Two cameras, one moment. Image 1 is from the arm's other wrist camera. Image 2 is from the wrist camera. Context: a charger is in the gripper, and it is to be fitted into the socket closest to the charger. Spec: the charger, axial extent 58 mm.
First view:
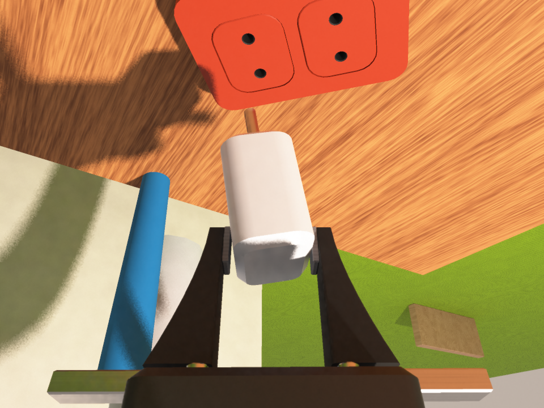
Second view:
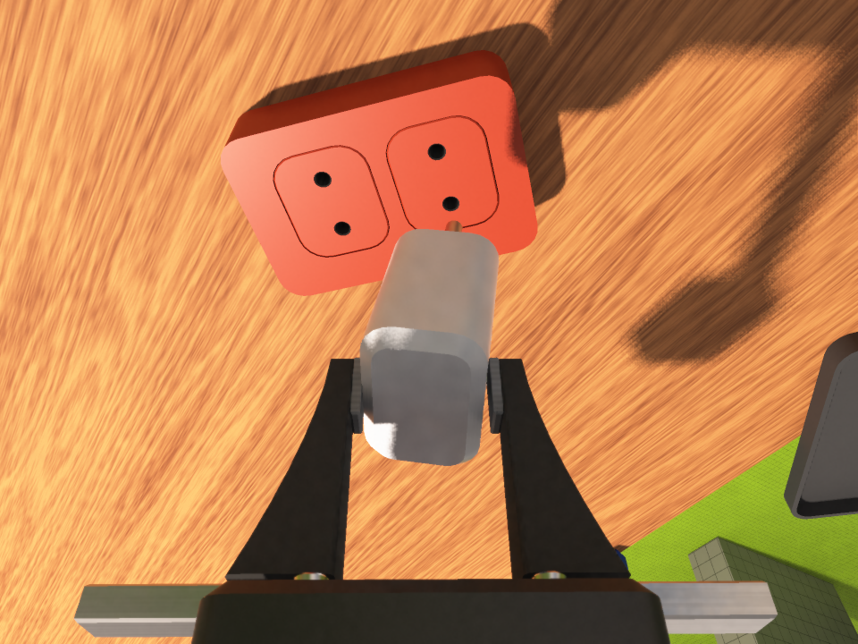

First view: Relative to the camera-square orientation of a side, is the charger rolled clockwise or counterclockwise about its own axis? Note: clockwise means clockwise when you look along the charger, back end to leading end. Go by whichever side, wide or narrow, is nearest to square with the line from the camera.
clockwise

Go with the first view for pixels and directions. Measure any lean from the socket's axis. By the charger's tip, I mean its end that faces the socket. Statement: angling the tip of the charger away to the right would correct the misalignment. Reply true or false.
true

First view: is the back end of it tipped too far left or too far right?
right

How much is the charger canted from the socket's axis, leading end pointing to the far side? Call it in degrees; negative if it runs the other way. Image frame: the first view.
-3

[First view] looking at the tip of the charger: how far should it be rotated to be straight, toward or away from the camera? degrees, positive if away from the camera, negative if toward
+3°

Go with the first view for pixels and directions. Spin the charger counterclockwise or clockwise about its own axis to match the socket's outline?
counterclockwise
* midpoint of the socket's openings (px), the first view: [254, 57]
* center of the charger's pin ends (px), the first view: [250, 127]
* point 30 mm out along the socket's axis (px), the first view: [253, 105]
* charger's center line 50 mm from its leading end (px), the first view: [270, 243]
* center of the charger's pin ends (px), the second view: [452, 257]
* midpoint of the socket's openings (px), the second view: [444, 178]
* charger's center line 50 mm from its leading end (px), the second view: [426, 383]
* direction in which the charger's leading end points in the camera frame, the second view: [0.14, -0.60, 0.78]
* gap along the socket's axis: 42.6 mm
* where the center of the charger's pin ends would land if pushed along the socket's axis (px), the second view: [447, 179]
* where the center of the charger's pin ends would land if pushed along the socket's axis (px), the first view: [252, 56]
